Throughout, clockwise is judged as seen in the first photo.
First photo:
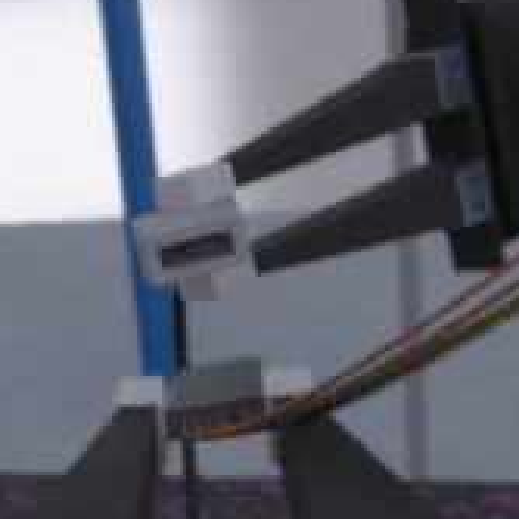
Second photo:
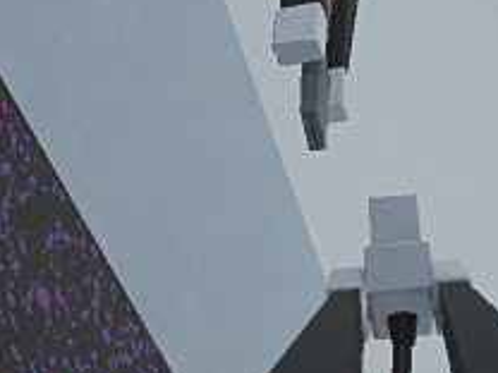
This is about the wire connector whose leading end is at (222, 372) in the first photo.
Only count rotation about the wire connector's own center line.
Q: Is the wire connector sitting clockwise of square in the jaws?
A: no
